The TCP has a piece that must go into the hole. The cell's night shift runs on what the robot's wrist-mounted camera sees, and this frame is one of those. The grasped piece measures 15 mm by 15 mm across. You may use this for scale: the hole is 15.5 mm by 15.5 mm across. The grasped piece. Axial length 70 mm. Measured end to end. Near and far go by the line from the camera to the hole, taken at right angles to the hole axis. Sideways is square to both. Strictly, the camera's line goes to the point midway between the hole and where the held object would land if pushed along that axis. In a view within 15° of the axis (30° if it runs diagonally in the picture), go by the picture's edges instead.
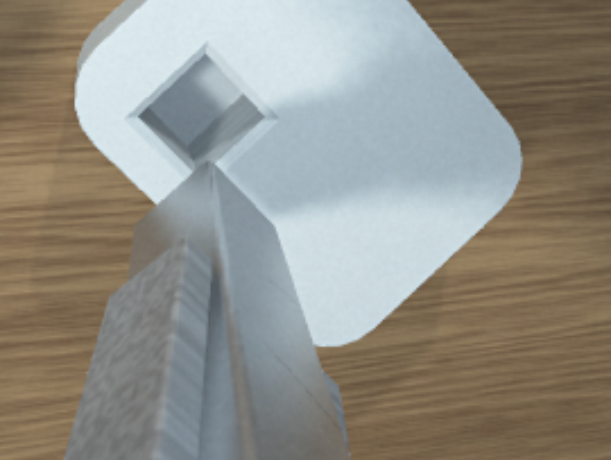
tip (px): (205, 229)
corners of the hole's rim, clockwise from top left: (138, 118), (206, 54), (267, 119), (200, 181)
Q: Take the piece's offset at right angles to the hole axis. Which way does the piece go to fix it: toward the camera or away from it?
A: Toward the camera, 8.3 mm.
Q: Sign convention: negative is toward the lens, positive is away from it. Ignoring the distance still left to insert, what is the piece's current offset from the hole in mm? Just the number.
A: 8.3
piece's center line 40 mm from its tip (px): (223, 398)
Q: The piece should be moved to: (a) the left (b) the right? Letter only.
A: b
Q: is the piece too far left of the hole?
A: yes
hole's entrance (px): (203, 119)
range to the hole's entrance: 13.3 cm
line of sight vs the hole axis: 18°
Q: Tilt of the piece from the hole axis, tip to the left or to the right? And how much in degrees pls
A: right, 5°
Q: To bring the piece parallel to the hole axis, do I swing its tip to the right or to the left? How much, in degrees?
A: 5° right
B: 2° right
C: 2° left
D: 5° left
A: D
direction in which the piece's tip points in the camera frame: [-0.09, -0.18, 0.98]
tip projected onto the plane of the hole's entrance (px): (187, 177)
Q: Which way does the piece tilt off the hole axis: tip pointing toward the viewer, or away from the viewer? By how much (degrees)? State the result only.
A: away, 3°
